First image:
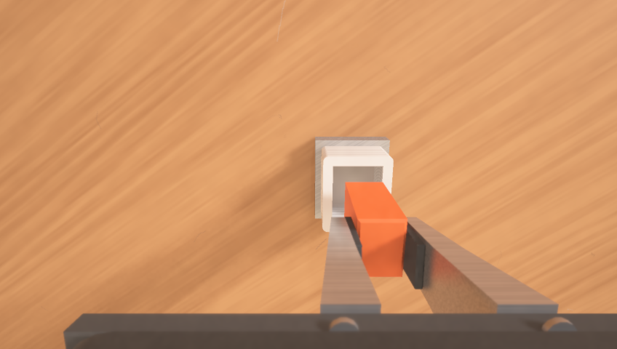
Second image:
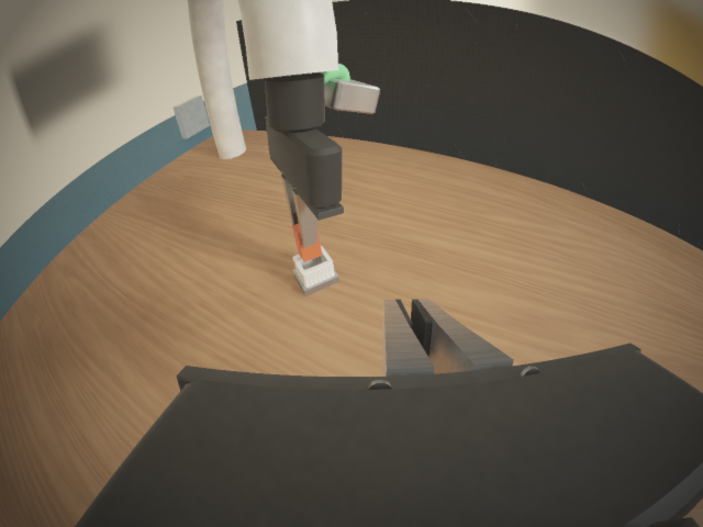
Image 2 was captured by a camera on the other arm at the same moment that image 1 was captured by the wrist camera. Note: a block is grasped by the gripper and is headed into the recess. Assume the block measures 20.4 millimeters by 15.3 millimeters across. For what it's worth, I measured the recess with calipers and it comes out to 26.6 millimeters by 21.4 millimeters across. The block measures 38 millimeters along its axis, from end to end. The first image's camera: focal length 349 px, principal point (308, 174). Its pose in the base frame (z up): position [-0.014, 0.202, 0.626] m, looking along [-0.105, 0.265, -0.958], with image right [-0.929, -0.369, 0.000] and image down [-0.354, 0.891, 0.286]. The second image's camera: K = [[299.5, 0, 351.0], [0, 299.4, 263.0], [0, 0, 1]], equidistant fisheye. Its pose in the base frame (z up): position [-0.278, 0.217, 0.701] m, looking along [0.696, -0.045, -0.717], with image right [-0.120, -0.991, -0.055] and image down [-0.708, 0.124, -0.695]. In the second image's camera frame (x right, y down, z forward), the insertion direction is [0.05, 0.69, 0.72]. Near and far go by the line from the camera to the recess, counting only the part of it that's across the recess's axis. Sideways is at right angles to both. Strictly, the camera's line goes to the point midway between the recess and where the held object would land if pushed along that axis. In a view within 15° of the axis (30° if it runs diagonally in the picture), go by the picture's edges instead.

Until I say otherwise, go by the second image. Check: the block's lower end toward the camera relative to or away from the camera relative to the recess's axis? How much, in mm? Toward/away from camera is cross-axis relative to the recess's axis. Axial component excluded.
Toward, 2 mm
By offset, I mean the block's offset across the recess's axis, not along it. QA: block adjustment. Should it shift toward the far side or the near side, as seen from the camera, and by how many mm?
Far side, 2 mm
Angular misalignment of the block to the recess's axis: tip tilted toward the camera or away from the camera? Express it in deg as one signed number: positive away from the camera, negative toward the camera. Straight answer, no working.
0
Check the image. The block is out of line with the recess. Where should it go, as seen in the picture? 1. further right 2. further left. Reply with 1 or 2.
1
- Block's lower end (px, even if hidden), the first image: (362, 204)
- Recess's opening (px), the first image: (356, 195)
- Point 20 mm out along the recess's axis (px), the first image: (363, 213)
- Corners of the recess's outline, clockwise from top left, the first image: (333, 166), (383, 166), (379, 223), (331, 223)
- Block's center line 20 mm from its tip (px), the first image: (370, 225)
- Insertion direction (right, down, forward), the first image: [0.00, -0.29, 0.96]
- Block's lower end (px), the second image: (310, 254)
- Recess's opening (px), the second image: (312, 259)
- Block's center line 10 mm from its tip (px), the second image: (309, 247)
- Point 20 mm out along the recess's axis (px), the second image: (309, 245)
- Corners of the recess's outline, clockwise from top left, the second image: (296, 257), (319, 248), (327, 260), (304, 270)
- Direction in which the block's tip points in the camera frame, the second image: [0.05, 0.69, 0.72]
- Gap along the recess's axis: 8 mm
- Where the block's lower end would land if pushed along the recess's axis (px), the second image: (311, 260)
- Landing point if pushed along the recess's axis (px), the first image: (359, 198)
